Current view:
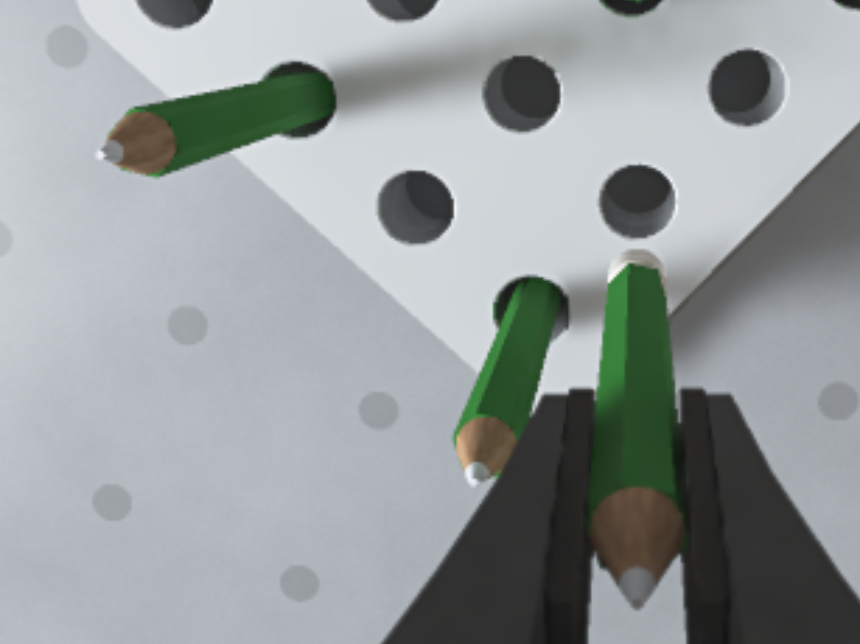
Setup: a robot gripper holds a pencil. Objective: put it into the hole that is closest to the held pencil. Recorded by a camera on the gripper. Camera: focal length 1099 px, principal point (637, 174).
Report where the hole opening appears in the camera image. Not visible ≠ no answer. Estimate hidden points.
(638, 201)
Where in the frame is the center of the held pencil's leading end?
(637, 274)
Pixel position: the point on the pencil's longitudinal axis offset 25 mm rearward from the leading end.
(637, 324)
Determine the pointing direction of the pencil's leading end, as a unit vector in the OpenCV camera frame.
[0.00, -0.16, 0.99]
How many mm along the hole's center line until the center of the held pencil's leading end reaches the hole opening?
Can't tell exactly from nearly end-on: probably 15 to 34 mm. A look from the side would settle it.
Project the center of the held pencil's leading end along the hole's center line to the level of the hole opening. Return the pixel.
(637, 241)
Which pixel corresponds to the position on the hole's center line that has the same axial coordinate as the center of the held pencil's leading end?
(638, 229)
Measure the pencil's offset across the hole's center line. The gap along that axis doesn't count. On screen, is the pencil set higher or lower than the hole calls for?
lower
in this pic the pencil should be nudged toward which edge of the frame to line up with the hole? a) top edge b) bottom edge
a
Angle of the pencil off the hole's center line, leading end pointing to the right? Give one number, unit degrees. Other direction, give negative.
0
